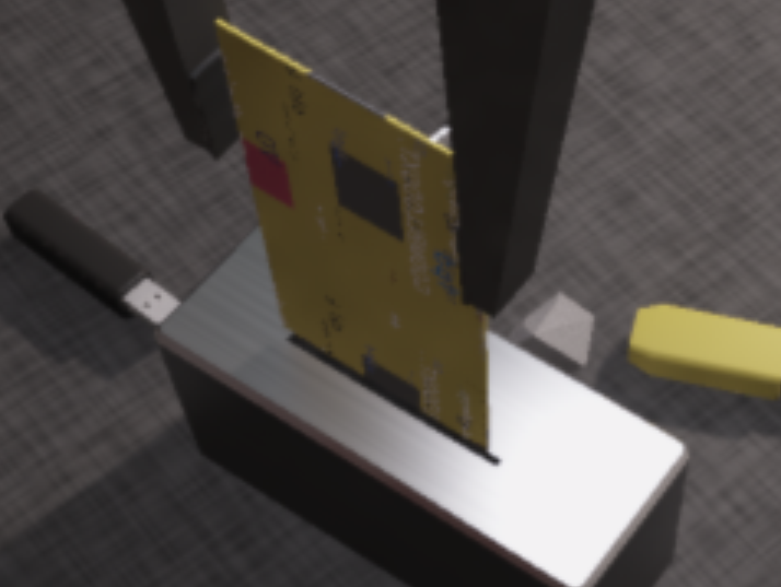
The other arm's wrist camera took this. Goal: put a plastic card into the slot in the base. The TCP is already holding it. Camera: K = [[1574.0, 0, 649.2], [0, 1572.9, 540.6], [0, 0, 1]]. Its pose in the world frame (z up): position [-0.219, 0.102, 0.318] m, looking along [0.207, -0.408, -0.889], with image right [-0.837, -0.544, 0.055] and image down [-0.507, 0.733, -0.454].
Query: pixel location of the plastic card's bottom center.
(385, 386)
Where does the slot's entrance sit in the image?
(393, 399)
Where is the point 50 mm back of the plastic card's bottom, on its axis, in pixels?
(364, 235)
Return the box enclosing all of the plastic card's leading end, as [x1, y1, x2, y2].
[287, 326, 485, 448]
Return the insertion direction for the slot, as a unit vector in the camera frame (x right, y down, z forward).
[-0.06, 0.45, 0.89]
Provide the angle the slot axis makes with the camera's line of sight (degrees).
33°
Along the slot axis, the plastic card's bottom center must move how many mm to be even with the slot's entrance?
2 mm
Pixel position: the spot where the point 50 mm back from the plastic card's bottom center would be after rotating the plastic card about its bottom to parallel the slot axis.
(359, 238)
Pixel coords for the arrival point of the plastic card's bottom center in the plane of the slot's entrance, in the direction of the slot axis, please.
(386, 392)
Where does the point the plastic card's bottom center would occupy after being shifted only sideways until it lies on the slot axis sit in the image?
(392, 393)
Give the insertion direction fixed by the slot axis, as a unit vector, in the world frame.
[0.00, 0.00, -1.00]
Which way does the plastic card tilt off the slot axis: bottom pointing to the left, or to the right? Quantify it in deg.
Left, 1°
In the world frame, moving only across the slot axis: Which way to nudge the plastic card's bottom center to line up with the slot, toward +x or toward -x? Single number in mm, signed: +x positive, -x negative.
-2
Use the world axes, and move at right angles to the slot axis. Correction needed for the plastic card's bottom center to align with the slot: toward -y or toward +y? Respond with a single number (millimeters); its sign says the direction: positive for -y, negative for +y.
0
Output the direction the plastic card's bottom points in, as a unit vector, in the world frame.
[0.01, 0.02, -1.00]
